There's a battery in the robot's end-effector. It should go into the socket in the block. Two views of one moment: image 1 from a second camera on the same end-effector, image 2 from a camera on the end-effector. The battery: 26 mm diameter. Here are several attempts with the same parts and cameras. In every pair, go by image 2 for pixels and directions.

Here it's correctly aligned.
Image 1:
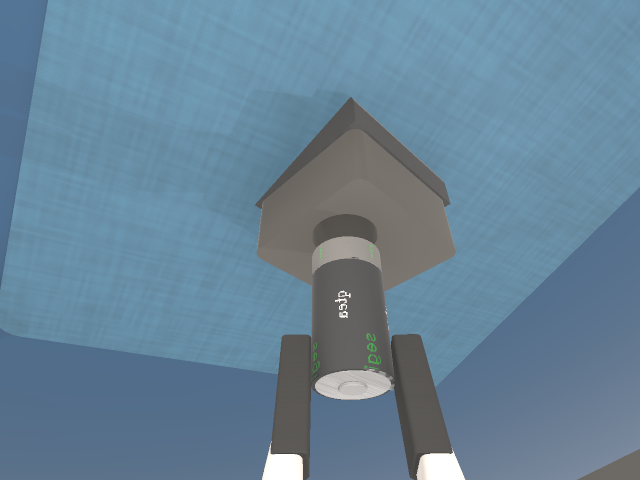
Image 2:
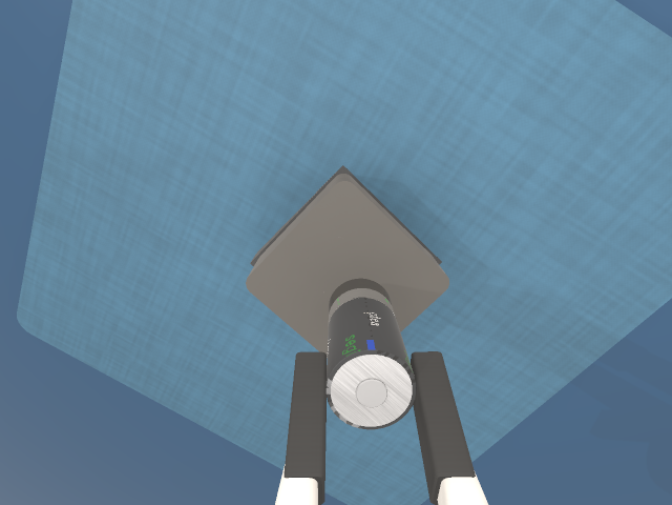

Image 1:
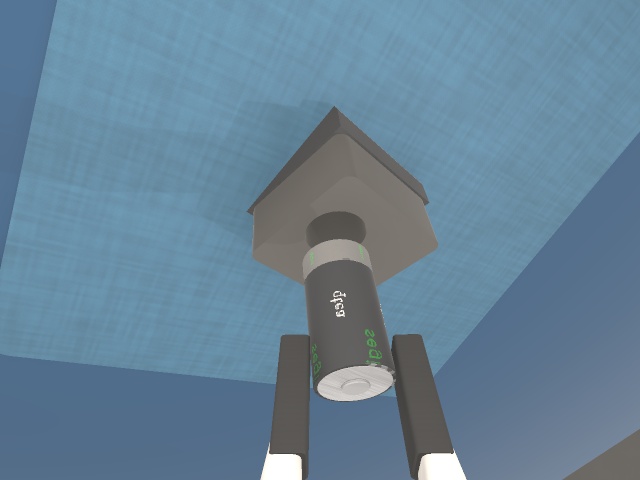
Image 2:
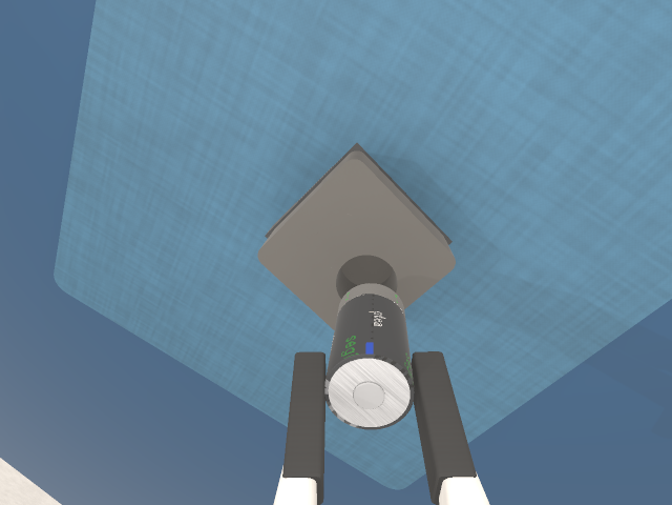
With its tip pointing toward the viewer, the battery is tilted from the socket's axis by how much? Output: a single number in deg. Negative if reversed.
0
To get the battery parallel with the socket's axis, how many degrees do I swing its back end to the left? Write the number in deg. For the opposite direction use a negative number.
-1
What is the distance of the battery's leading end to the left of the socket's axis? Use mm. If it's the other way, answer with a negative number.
-2
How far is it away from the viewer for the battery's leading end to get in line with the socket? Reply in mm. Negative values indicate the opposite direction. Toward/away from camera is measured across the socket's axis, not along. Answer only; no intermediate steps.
-4
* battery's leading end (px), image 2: (371, 313)
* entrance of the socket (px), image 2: (366, 284)

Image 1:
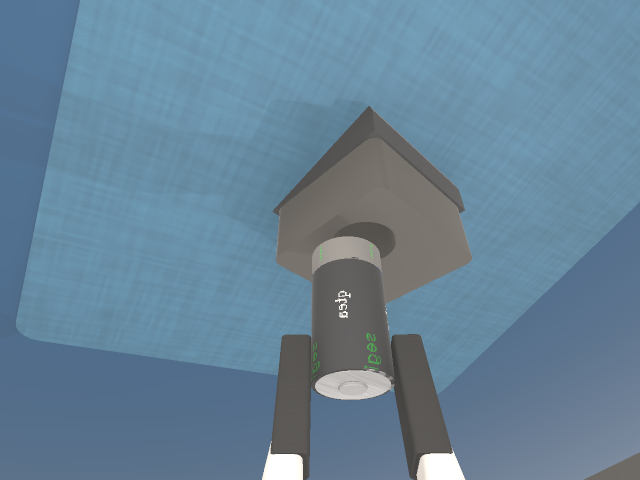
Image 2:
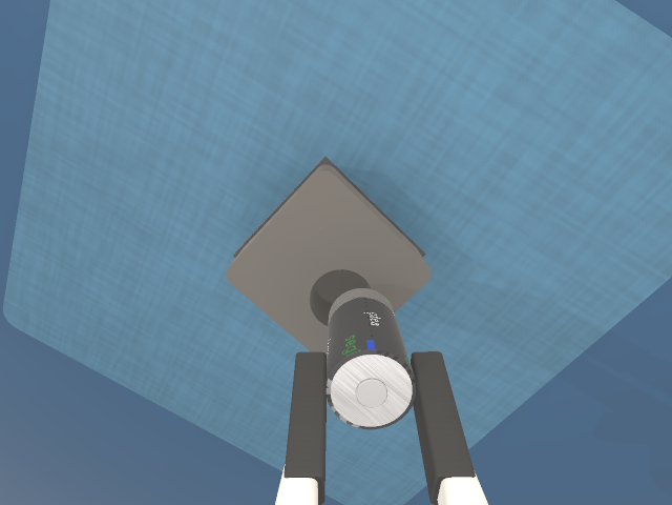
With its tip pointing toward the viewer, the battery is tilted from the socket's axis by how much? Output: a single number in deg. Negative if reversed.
0
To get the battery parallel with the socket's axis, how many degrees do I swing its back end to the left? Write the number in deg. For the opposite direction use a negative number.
0
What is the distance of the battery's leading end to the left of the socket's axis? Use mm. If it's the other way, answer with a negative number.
-7
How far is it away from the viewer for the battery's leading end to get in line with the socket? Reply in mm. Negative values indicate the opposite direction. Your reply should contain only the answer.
-5
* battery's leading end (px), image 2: (361, 318)
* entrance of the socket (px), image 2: (341, 299)
